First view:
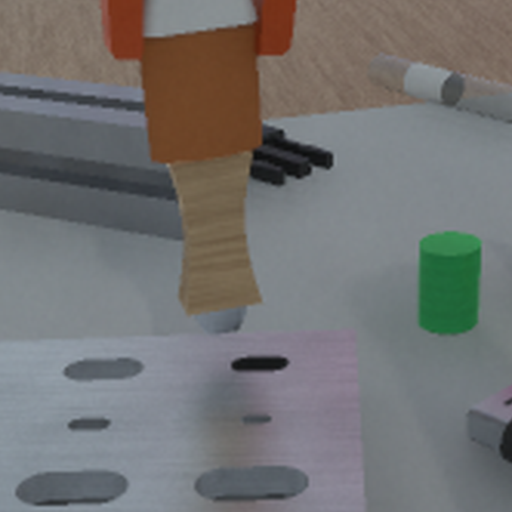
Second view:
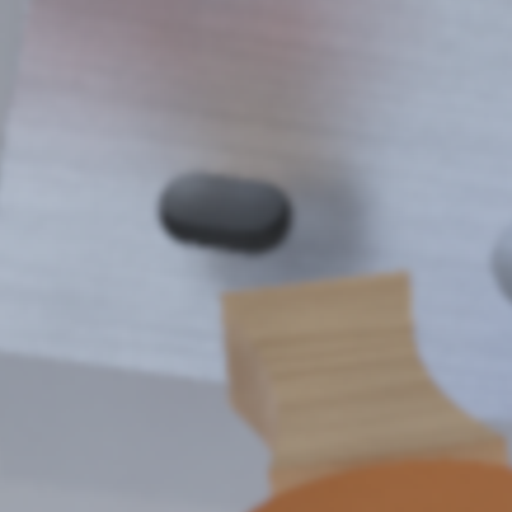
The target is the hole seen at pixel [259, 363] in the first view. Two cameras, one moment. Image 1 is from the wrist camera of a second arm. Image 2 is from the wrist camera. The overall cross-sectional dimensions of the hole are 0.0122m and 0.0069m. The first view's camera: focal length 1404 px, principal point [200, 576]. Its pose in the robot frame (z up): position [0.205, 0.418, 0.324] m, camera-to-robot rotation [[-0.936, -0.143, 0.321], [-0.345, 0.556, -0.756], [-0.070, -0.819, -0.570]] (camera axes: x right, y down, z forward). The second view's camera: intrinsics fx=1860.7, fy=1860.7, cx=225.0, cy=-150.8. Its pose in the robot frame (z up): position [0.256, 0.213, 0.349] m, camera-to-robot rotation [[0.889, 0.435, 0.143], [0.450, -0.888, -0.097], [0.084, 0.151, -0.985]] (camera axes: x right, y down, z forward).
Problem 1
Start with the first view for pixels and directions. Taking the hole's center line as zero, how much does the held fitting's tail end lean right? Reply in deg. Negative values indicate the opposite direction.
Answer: -1.1

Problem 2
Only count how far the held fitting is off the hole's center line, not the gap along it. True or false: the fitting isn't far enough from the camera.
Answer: False

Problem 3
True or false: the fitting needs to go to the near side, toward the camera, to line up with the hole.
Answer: True

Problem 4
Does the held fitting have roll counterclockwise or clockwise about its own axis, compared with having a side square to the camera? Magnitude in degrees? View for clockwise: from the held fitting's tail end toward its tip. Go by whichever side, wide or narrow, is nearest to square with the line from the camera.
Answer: Hard to tell from this view: somewhere between 5.0° counterclockwise and 33.0° counterclockwise. I'd look again from closer, or from another side.

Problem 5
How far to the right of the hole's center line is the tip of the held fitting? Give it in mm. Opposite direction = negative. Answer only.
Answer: -7.3

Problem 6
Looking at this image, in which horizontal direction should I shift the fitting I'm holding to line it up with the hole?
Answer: To the right.

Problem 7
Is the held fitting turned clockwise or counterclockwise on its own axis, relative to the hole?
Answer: counterclockwise
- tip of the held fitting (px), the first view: [222, 329]
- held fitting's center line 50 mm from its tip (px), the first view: [201, 86]
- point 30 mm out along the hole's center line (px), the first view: [252, 224]
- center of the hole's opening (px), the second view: [225, 213]
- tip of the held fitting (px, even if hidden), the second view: [307, 307]
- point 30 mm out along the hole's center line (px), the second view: [261, 357]
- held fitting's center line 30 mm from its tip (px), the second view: [372, 470]
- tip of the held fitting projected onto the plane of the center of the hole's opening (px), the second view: [299, 282]
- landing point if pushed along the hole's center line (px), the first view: [224, 353]

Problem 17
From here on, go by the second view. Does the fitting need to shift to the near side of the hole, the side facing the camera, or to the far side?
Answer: near

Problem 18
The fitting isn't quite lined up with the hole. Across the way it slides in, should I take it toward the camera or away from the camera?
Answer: toward
